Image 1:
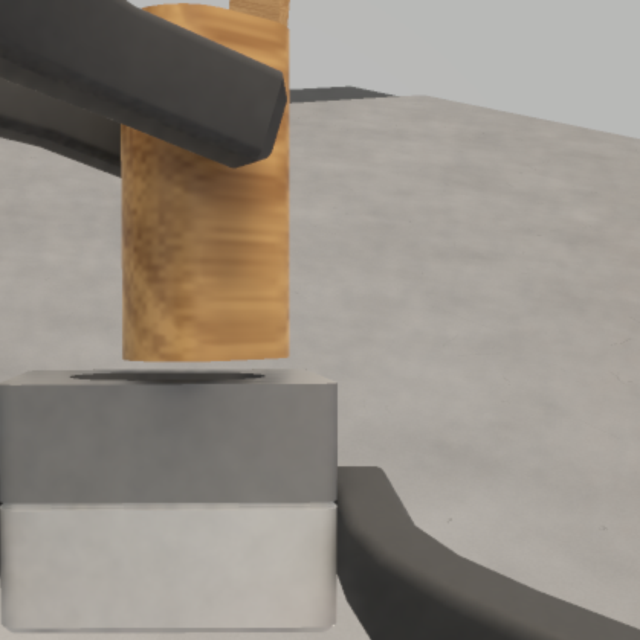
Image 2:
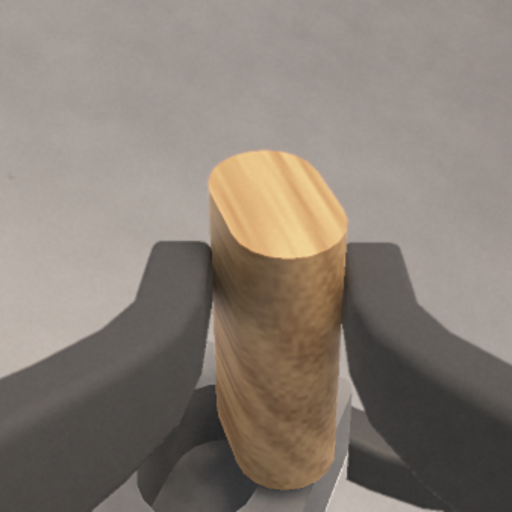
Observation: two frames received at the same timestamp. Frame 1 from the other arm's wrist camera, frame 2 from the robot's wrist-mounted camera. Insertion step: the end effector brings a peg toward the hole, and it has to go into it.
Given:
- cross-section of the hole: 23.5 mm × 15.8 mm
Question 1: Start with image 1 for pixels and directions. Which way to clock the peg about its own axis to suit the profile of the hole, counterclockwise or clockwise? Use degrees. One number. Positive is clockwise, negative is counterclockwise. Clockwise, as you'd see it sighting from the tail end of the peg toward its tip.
40

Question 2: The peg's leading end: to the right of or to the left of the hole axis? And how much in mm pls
Right, 4.7 mm

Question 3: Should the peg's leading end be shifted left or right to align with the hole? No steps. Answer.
Left

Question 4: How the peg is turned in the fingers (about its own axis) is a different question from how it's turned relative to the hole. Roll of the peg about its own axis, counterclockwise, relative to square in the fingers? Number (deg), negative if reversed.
20

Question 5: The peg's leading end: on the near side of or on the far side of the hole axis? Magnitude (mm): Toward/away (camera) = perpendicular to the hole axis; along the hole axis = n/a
Near side, 7.1 mm

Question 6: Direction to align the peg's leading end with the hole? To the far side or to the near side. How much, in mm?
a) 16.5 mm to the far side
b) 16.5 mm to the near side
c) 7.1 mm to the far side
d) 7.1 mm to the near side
c
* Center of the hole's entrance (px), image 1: [167, 376]
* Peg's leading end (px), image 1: [207, 358]
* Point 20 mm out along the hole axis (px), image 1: [166, 208]
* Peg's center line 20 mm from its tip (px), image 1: [207, 179]
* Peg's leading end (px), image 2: [274, 426]
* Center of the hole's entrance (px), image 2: [210, 448]
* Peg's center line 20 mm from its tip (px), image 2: [275, 312]
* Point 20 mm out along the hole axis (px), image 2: [205, 337]
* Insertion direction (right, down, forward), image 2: [0.00, 0.84, 0.55]
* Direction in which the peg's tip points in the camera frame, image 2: [0.00, 0.84, 0.55]
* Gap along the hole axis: 2.5 mm
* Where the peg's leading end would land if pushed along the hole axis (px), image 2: [274, 438]
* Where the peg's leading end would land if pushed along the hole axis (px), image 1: [207, 379]

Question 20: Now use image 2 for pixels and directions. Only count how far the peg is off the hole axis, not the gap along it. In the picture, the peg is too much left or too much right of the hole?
Too much right

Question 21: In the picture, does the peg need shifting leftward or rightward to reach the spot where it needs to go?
It needs shifting leftward.
